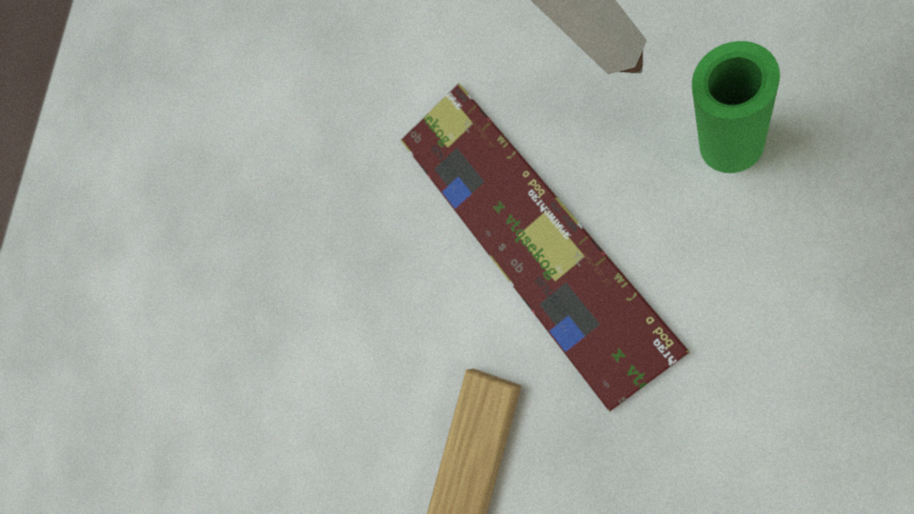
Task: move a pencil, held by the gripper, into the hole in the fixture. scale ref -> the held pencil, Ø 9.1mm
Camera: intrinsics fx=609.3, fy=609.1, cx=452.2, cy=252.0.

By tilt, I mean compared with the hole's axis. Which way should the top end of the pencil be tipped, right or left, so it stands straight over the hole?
It should be tipped right.
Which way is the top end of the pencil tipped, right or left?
It's tipped left.
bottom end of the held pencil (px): (640, 71)
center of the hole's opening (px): (734, 79)
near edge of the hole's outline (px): (738, 103)
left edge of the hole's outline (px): (707, 85)
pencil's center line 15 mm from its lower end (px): (611, 39)
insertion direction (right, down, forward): [0.40, 0.11, 0.91]
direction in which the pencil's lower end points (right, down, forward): [0.56, 0.09, 0.82]
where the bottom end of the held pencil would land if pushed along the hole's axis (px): (648, 97)
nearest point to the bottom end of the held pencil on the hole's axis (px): (736, 49)
